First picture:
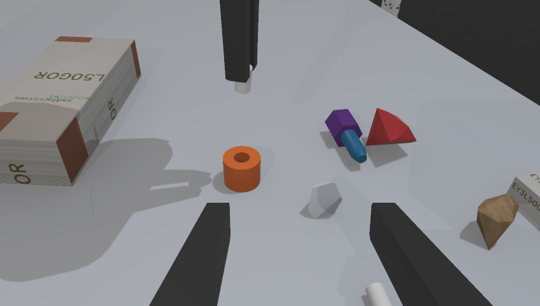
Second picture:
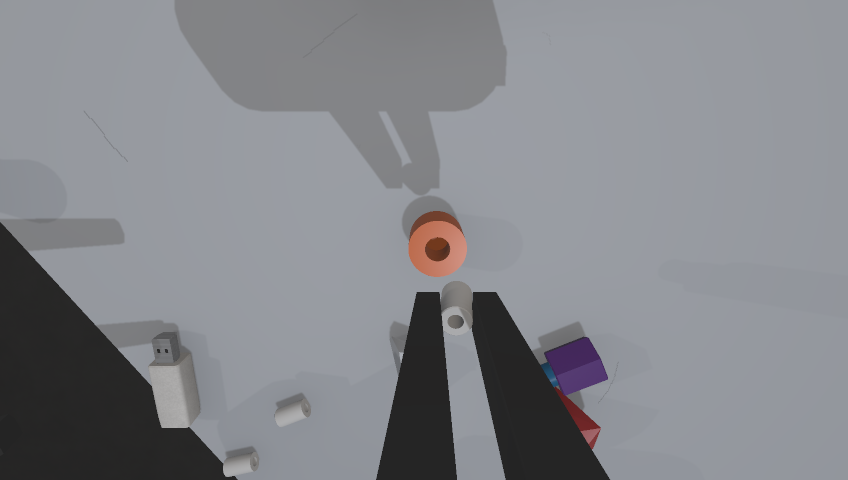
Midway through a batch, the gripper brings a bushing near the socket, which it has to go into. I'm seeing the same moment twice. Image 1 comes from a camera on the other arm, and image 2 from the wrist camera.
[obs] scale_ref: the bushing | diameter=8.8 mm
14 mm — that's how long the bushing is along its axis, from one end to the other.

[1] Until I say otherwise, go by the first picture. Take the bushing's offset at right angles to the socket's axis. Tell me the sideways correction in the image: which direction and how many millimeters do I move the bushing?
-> Left, 1.1 mm

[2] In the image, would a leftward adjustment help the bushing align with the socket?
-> Yes

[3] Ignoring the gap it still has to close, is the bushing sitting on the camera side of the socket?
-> No

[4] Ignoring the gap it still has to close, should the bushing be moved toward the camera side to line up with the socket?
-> Yes

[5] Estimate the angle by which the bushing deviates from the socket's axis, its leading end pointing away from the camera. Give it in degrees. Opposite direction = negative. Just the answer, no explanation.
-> +7
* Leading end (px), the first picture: (242,89)
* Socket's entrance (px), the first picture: (241,157)
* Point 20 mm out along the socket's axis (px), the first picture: (241,130)
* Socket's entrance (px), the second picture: (437,249)
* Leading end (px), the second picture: (456,294)
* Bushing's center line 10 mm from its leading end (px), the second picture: (456,312)
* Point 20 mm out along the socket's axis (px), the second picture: (439,266)
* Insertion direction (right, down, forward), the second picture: [0.00, -0.27, 0.96]
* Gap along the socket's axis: 44.5 mm
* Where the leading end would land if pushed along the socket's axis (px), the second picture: (448,249)
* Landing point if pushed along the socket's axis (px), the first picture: (243,153)
